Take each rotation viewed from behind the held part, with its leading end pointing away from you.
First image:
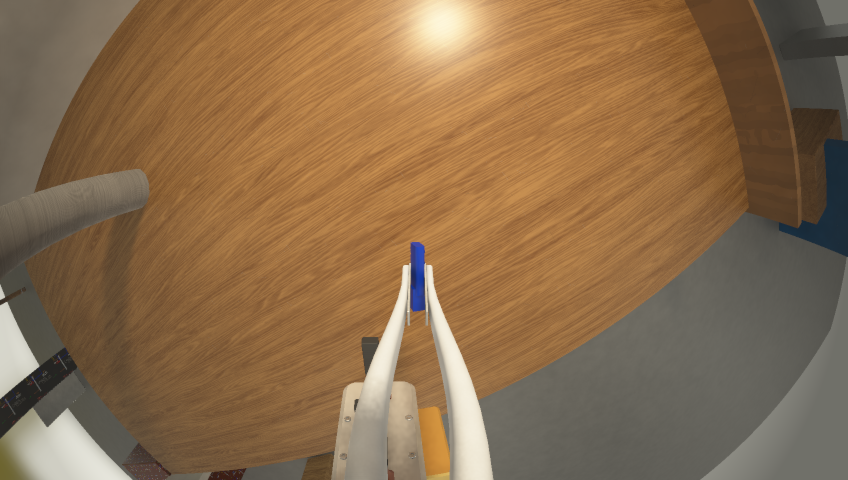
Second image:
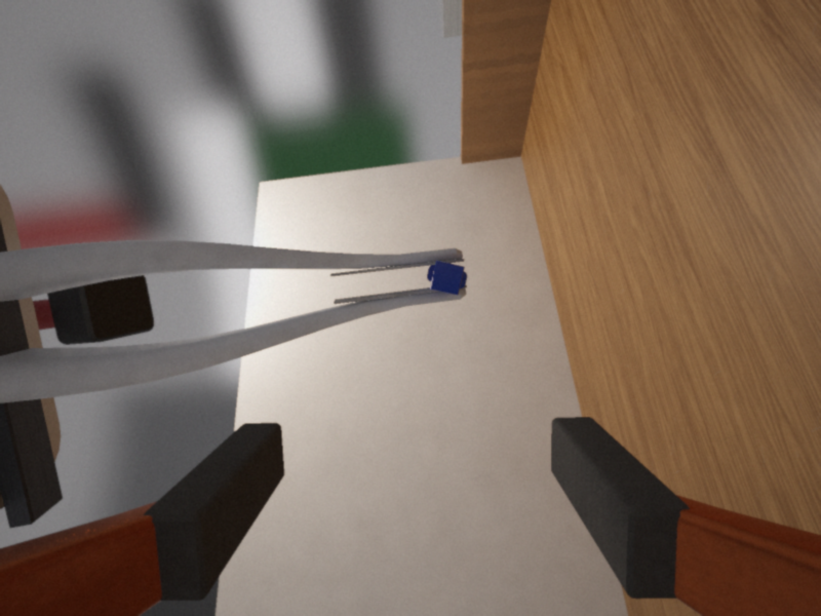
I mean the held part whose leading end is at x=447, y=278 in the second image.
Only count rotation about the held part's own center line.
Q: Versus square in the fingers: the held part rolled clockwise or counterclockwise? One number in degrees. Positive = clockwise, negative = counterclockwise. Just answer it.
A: -19
